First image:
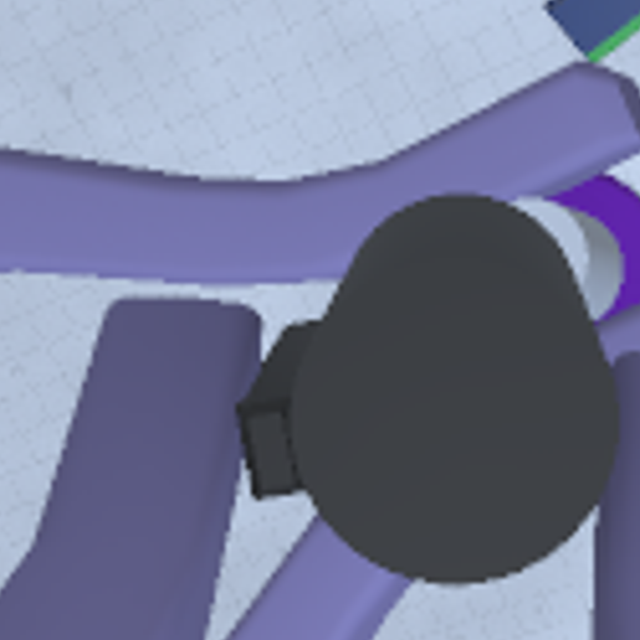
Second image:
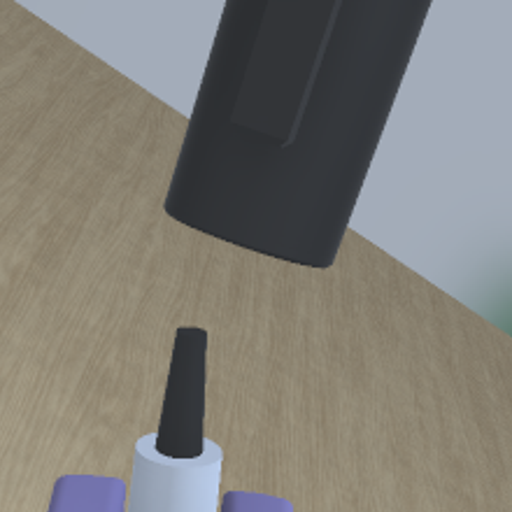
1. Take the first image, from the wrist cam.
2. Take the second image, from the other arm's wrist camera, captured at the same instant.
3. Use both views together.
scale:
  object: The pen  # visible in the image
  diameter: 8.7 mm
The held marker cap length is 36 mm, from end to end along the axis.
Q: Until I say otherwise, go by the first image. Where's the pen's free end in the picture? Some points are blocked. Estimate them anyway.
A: (501, 249)
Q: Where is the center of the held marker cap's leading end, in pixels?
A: (460, 315)
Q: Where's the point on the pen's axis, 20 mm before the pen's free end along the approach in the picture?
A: (438, 227)
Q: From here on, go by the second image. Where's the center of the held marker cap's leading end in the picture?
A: (247, 238)
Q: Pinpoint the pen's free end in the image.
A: (191, 331)
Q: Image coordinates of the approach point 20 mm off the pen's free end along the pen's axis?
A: (219, 73)
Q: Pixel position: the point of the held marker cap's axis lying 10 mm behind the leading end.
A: (292, 106)
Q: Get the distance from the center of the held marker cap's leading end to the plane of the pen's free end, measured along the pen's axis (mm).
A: 8.7
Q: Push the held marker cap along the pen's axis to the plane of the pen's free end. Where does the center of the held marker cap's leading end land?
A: (233, 345)
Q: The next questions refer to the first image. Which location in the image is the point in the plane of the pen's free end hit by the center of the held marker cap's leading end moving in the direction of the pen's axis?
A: (485, 319)
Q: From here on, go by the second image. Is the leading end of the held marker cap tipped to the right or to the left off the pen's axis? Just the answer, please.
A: Left
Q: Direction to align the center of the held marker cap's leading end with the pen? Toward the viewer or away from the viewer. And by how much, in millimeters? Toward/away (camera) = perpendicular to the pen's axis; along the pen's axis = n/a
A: 2.5 mm away
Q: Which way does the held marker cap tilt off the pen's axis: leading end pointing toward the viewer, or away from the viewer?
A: Toward
